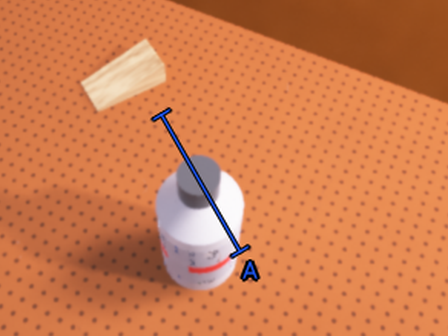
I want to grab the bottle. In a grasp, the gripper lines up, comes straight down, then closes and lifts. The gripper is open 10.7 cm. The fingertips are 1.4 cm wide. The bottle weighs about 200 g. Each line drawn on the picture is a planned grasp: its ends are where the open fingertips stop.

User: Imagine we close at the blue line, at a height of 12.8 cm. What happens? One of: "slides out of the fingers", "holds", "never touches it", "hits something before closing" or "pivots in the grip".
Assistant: holds
